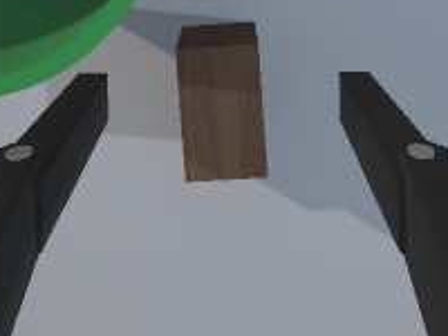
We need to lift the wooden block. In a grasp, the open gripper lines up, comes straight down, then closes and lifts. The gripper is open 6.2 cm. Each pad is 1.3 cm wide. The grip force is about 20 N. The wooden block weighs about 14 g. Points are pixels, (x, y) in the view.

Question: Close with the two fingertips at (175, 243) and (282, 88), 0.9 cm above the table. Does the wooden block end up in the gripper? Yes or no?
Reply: No
